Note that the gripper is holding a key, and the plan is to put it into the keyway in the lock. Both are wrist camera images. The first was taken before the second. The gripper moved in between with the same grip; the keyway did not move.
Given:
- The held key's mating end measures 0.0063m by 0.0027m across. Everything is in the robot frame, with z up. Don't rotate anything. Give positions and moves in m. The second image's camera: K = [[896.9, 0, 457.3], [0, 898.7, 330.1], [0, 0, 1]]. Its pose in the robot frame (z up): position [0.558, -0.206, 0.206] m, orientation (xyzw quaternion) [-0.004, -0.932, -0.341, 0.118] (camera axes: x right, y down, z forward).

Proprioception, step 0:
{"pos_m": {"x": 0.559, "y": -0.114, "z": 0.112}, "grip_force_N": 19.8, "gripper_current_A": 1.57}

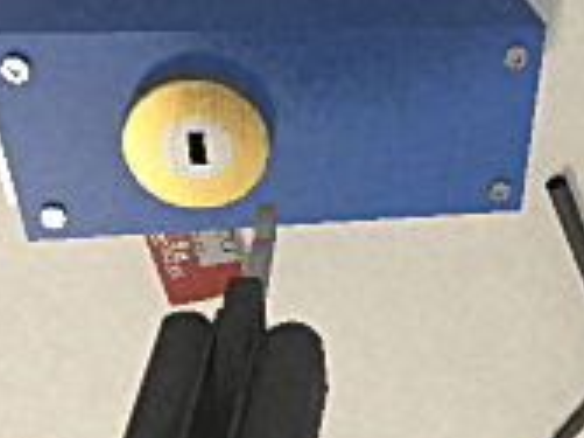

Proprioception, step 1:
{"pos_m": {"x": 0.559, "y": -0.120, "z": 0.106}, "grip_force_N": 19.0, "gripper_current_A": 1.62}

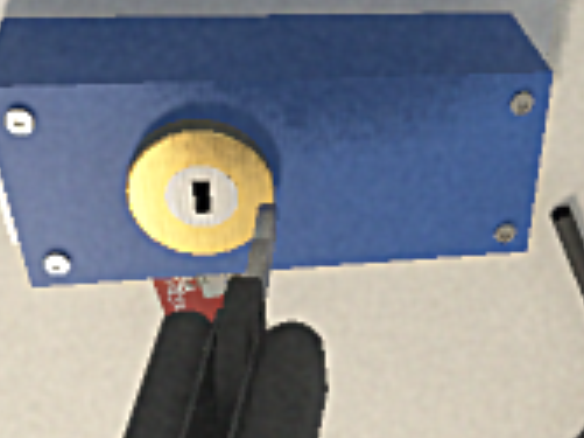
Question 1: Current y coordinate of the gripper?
-0.120 m
